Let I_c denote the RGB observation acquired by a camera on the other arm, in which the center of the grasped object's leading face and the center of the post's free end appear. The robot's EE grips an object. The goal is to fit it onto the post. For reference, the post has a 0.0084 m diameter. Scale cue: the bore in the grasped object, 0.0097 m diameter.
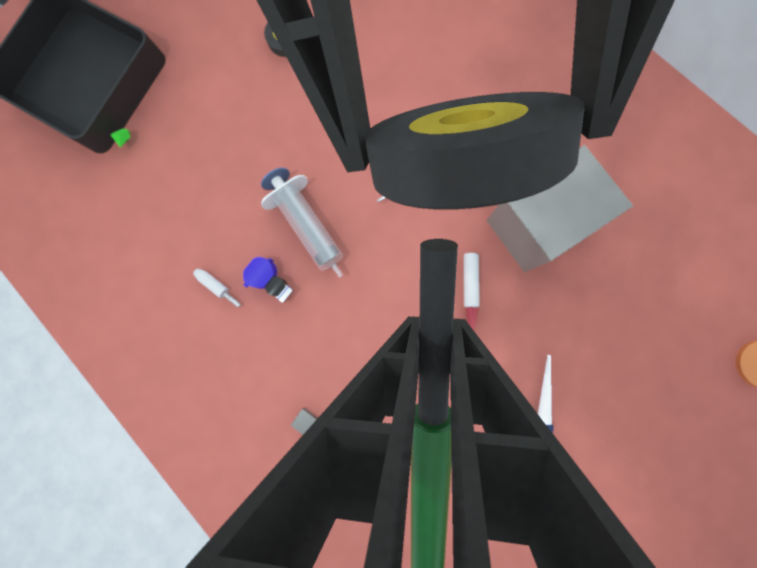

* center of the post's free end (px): (438, 244)
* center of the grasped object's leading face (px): (468, 169)
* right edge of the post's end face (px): (457, 245)
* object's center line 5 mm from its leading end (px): (467, 143)
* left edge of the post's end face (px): (420, 244)
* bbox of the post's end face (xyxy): [420, 238, 457, 251]
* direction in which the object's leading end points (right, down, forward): [0.18, 0.81, 0.56]
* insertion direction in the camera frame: [0.04, 0.90, 0.44]
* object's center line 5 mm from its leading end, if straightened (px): (470, 142)
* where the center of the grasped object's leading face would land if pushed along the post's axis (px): (463, 252)

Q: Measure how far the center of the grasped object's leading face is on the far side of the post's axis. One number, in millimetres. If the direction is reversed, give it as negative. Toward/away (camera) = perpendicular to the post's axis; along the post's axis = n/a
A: -4.2

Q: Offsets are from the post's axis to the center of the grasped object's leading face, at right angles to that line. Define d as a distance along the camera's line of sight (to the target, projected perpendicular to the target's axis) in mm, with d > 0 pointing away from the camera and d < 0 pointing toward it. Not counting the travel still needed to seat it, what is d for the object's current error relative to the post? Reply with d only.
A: -4.2

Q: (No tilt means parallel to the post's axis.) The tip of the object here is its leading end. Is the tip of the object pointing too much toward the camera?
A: No

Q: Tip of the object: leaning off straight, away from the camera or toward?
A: Away

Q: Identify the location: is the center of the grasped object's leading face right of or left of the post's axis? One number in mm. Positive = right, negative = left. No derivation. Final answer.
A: +5.3

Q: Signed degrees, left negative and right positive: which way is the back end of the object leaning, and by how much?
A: -6°

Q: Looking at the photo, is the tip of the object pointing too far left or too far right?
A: It's pointing too far right.
